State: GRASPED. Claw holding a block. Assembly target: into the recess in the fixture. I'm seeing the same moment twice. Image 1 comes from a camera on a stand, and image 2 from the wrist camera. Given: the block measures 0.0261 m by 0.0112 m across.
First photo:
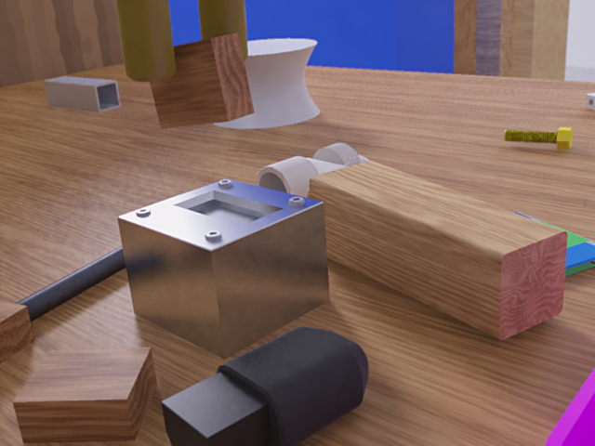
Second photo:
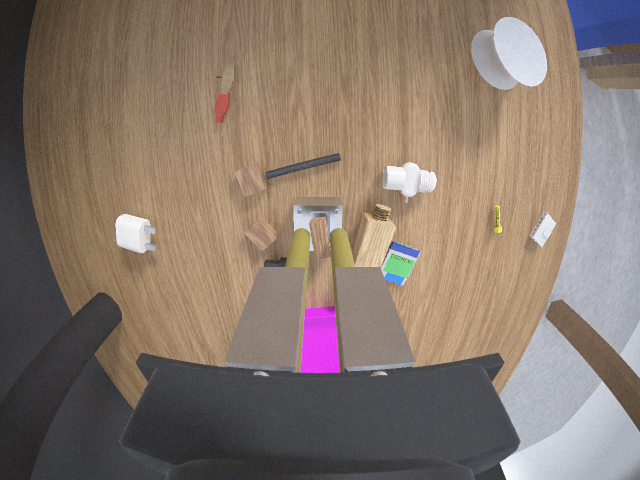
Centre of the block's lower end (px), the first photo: [206, 121]
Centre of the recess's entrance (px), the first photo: [226, 206]
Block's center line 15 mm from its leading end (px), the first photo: [194, 67]
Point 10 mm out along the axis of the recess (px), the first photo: [222, 173]
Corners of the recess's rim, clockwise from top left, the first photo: [181, 204], [212, 192], [273, 209], [241, 222]
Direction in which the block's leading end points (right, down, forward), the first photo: [0.19, 0.94, 0.27]
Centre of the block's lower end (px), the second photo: [320, 234]
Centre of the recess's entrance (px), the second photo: [320, 228]
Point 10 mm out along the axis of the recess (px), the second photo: [320, 232]
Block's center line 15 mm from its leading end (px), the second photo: [320, 238]
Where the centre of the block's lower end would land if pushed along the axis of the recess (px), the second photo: [320, 224]
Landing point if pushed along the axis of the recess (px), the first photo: [217, 204]
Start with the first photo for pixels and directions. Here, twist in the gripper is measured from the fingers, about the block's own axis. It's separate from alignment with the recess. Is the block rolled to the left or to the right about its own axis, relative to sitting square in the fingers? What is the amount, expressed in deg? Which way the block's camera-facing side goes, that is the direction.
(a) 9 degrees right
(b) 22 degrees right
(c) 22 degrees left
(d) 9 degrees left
a
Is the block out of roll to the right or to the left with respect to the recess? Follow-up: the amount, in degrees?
Right, 9 degrees
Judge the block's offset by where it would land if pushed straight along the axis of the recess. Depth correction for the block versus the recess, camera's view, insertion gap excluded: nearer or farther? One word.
nearer
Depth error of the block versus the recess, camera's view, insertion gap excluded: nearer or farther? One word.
farther
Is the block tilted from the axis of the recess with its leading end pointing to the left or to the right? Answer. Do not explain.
Right
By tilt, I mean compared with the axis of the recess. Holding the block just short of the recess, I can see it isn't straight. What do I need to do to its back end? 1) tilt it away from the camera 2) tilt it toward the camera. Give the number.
2
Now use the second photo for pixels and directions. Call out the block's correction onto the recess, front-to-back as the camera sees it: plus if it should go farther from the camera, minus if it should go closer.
+4.2 mm
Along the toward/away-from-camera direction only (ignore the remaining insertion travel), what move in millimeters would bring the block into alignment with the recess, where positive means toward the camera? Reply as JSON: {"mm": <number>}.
{"mm": -4.2}
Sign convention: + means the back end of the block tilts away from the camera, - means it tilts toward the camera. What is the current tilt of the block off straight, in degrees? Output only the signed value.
-9
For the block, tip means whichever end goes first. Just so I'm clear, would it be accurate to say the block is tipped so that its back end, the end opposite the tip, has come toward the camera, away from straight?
Yes
